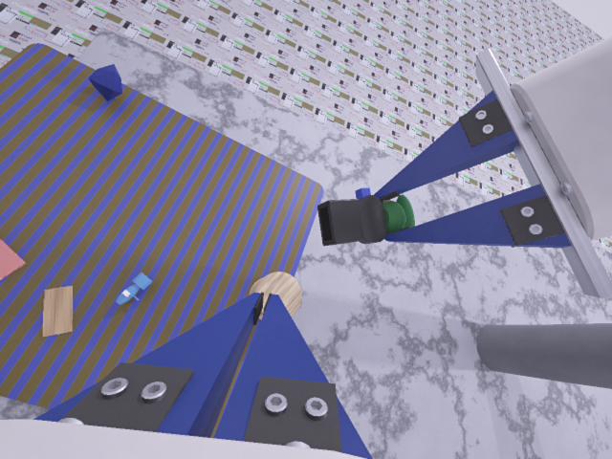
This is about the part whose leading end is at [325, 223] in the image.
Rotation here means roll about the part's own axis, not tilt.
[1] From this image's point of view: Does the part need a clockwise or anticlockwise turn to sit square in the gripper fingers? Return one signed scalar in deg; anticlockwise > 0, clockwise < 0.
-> 12

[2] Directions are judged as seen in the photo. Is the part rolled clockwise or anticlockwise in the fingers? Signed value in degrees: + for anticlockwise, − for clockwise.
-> -12

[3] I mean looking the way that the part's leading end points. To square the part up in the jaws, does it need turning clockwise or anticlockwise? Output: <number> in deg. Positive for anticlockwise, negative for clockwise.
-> -12
